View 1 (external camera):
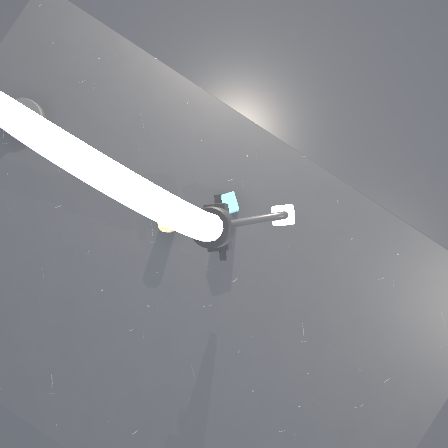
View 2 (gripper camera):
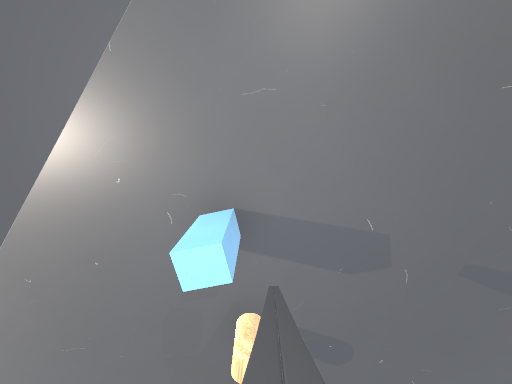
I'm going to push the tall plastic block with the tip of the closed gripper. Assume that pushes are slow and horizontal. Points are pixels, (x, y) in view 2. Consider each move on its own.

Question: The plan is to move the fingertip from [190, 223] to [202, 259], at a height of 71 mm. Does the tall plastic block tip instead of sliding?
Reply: Yes.

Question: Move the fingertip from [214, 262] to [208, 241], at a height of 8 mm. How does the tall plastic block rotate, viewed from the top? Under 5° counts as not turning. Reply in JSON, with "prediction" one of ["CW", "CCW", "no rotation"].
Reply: {"prediction": "CW"}
